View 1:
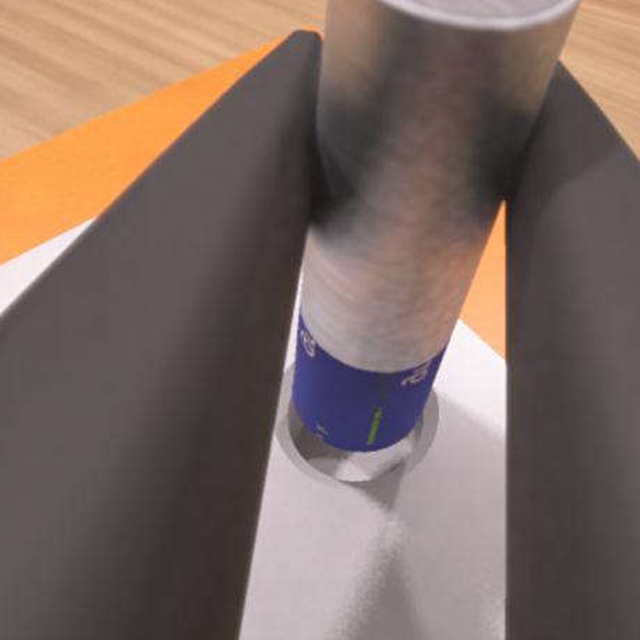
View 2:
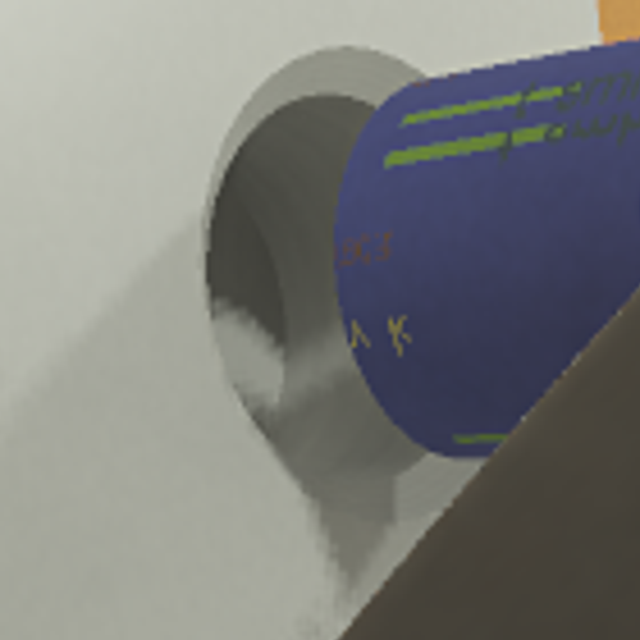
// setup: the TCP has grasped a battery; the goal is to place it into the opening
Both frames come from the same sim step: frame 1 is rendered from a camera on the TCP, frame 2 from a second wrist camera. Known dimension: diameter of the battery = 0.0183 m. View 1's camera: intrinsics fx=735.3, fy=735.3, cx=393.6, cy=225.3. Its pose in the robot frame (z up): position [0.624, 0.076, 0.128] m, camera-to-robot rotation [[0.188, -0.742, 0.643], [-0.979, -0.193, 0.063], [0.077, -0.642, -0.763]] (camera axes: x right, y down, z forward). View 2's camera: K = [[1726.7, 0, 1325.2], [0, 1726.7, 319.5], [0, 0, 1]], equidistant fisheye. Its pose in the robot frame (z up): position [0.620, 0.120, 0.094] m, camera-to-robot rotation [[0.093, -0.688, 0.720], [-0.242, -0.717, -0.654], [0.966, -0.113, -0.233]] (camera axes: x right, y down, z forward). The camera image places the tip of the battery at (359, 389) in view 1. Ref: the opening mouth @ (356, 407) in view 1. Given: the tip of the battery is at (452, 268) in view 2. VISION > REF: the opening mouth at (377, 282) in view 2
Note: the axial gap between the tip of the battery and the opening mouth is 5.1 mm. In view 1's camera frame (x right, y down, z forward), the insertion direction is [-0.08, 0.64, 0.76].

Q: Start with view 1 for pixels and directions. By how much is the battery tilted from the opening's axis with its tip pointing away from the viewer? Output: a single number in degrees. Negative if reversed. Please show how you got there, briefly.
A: If it were straight, the battery would be seen about 28° from end-on
It's seen about 29° from end-on
Its tail end leans 29 - 28 = 1° away from the viewer, so its tip points toward the viewer
Final answer: -1

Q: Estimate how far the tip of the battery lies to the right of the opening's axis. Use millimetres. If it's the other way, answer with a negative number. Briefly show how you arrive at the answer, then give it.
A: Tip at (359, 389), opening at (356, 407)
Gap along the axis ≈ 5.1 mm
Pushed straight in, it lands at (357, 406)
Its miss has a component of 1.2 px to the right
Scale that way ≈ 7.04 px/mm
Offset = 1.2 / 7.04 = 0.2 mm
Final answer: +0.2

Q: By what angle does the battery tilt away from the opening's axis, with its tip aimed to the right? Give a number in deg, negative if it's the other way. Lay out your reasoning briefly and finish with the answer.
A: Tip at (359, 389)
50 mm back along its center line: (424, 110)
If it were straight, that would be at (383, 112)
The difference has a component of 41.0 px to the right
At about 11.69 px/mm, that's 41.0 / 11.69 = 3.5 mm
Its tail end leans asin(3.5 / 50) = 4° that way, so its tip points to the left
Final answer: -4

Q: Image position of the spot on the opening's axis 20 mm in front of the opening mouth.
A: (362, 332)

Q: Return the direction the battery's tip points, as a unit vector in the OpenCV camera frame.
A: [-0.15, 0.65, 0.75]

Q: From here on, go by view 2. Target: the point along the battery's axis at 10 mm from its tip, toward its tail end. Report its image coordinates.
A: (621, 247)

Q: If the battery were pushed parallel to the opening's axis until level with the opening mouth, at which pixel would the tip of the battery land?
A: (381, 281)
